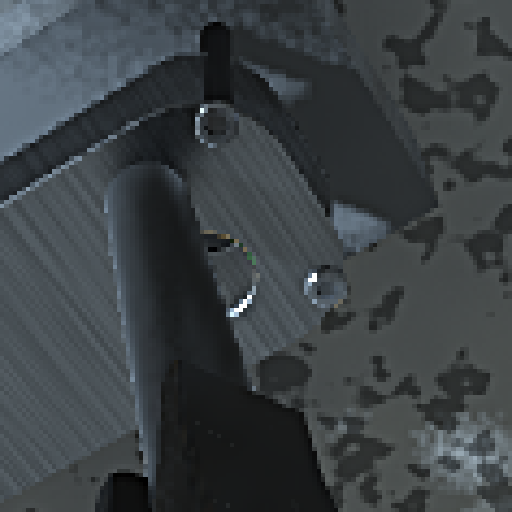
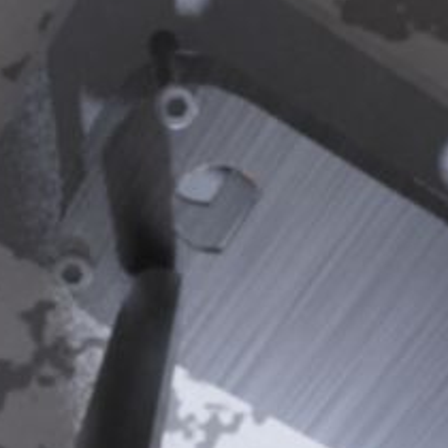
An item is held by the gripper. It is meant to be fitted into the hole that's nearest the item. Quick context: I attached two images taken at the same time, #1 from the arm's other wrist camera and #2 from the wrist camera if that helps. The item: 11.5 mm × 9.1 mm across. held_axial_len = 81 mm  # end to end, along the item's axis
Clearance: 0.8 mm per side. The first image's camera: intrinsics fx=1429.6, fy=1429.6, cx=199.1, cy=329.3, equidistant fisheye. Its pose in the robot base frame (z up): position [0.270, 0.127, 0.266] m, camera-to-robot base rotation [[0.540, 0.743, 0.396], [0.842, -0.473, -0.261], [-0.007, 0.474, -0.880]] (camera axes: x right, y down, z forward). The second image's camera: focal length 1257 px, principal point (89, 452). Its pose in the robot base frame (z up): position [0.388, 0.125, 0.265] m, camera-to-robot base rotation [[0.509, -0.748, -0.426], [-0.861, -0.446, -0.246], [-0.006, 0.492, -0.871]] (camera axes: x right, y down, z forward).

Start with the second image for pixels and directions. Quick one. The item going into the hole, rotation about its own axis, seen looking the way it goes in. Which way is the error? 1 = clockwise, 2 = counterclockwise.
2
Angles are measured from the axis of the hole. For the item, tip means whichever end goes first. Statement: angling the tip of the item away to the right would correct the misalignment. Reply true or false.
false
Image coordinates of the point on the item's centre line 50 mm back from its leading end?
(127, 444)
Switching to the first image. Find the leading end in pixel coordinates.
(147, 203)
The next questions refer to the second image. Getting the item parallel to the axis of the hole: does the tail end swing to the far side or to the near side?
Far side
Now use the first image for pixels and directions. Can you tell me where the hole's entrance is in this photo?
(207, 277)
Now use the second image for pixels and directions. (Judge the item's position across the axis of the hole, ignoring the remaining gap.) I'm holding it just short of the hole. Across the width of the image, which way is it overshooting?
To the left.
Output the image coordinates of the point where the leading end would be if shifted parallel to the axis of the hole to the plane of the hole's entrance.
(158, 293)
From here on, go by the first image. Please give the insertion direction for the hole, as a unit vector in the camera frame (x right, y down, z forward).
[0.01, -0.47, 0.88]
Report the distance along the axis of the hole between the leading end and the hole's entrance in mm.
4.6 mm
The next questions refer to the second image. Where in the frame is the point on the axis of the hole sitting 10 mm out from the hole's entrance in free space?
(223, 232)
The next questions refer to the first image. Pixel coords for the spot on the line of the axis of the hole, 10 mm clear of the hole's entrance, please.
(207, 310)
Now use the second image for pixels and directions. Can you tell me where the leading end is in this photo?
(160, 305)
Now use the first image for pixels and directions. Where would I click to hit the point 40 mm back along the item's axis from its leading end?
(175, 322)
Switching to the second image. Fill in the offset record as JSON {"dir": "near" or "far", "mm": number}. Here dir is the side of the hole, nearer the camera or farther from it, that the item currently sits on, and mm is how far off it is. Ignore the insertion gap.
{"dir": "far", "mm": 11.4}
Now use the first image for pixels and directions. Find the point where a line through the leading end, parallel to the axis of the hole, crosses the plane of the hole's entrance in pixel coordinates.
(148, 190)
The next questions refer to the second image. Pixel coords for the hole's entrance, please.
(217, 209)
